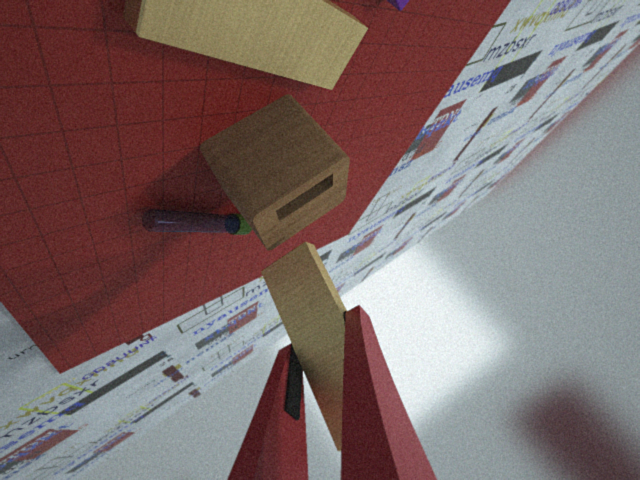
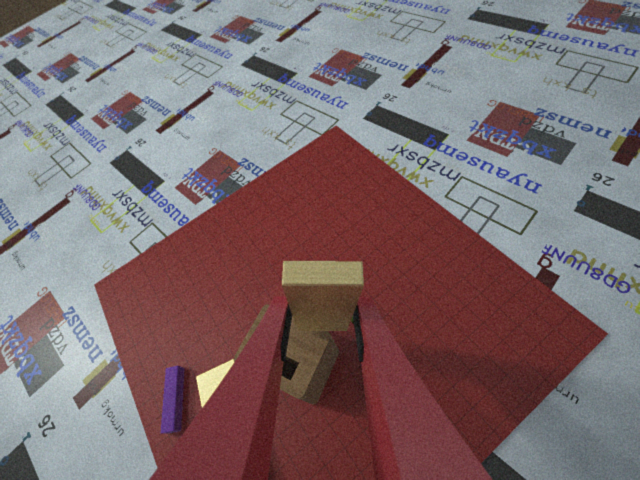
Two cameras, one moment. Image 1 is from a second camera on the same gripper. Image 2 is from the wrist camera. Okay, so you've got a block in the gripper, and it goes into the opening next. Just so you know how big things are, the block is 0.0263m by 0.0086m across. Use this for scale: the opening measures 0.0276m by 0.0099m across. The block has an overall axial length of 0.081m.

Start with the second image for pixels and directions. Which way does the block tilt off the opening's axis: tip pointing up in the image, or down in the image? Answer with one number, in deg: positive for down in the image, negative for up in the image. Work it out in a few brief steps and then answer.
Tip at (322, 323)
50 mm back along its center line: (322, 298)
If it were straight, that would be at (302, 288)
The difference has a component of 10.4 px down in the image
At about 2.28 px/mm, that's 10.4 / 2.28 = 4.6 mm
Its tail end leans asin(4.6 / 50) = 5° that way, so its tip points up in the image
Answer: -5
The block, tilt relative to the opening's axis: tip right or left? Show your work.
Tip at (322, 323)
50 mm back along its center line: (322, 298)
If it were straight, that would be at (302, 288)
The difference has a component of 20.2 px right
At about 2.38 px/mm, that's 20.2 / 2.38 = 8.5 mm
Its tail end leans asin(8.5 / 50) = 10° that way, so its tip points left
Answer: left
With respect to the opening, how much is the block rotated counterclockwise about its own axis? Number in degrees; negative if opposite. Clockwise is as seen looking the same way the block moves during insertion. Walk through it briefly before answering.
Across its tip, its midline runs from (299, 322) to (345, 323)
Matched to the opening, that would run from (302, 313) to (343, 333)
So it's rolled about 25° counterclockwise
Answer: 25
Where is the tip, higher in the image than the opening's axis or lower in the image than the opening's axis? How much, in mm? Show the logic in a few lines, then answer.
Tip at (322, 323), opening at (273, 360)
Gap along the axis ≈ 6.5 mm
Pushed straight in, it lands at (324, 326)
Its miss has a component of 32.0 px up in the image
Scale that way ≈ 1.84 px/mm
Offset = 32.0 / 1.84 = 17.4 mm
Answer: 17.4 mm higher
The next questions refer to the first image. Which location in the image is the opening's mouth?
(305, 197)
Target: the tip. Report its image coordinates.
(286, 257)
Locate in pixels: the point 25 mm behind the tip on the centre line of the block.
(309, 305)
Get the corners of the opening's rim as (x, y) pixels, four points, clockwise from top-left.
(275, 210), (333, 173), (332, 186), (279, 221)
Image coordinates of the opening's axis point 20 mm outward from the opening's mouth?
(336, 234)
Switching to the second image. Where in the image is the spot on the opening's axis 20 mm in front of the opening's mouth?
(261, 352)
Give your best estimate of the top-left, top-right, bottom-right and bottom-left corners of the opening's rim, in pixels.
(257, 341), (299, 362), (290, 380), (248, 358)
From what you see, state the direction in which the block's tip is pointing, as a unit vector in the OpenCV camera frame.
[0.00, 0.43, 0.90]
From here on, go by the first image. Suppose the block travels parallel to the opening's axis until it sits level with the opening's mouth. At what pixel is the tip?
(279, 246)
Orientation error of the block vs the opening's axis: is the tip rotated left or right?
right
